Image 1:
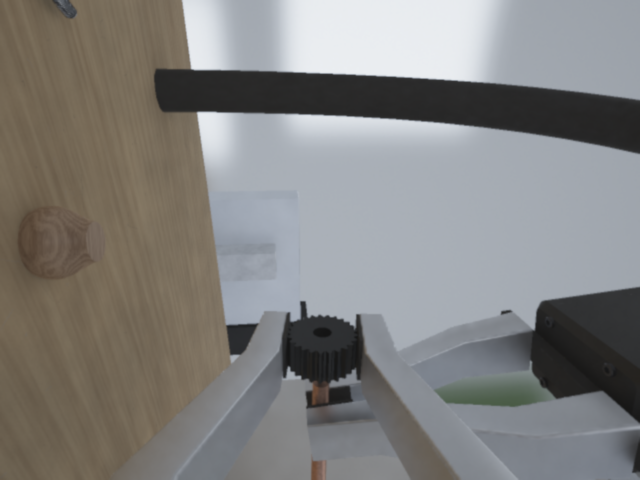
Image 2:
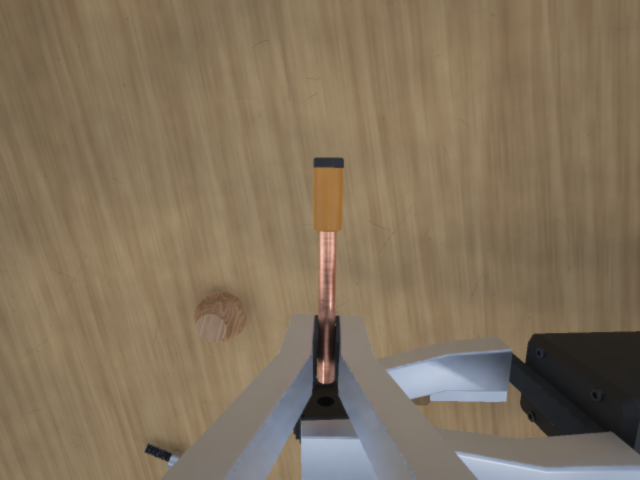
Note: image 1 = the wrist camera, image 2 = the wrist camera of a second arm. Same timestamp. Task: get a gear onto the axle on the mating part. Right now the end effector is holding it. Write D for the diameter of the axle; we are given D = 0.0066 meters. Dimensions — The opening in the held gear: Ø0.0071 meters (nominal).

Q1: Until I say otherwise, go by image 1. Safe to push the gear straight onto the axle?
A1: Yes. It's lined up and straight, so guide it straight on.
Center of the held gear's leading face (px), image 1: x=321, y=360
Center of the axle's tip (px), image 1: x=321, y=381
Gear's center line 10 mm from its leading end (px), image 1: x=322, y=338
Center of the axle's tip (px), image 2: x=326, y=379
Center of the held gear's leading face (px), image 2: x=325, y=401
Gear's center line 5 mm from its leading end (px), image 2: x=325, y=412
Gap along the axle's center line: 10 mm
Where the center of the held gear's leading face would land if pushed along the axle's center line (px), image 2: x=326, y=379
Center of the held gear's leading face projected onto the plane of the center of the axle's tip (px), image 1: x=321, y=381
